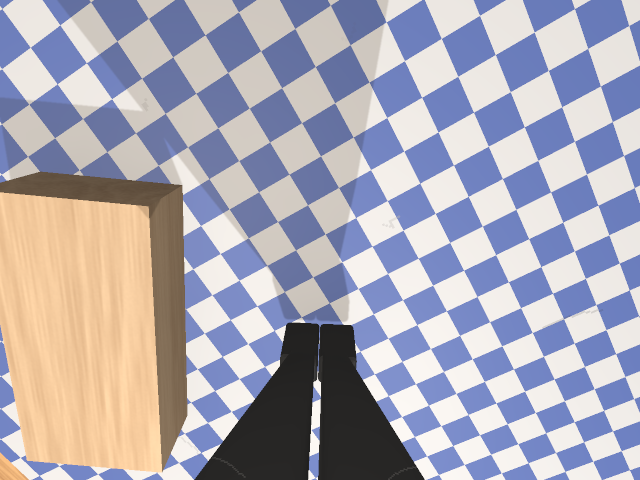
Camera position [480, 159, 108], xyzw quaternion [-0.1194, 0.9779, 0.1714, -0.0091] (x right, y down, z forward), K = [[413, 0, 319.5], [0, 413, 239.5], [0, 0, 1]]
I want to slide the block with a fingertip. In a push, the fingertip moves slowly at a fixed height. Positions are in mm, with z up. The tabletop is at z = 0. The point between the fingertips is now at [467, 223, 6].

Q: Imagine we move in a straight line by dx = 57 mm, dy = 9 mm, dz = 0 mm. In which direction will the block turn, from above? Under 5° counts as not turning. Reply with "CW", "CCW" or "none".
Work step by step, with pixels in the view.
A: The push goes from [319, 335] to [117, 318].
In the view, it goes mostly left.
The center of mass is at [102, 326]. Projected to the push's height, it's at [111, 317].
The push's line passes through the center of mass.
Pushing left, through the center of mass, slides it with almost no turn.
Answer: none

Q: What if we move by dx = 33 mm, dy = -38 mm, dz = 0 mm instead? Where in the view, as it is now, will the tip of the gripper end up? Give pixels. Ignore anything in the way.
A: [227, 181]

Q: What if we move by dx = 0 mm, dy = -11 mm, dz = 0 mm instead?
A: [329, 301]

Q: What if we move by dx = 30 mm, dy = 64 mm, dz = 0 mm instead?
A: [187, 475]

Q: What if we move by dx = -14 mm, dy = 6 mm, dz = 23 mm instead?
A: [369, 420]
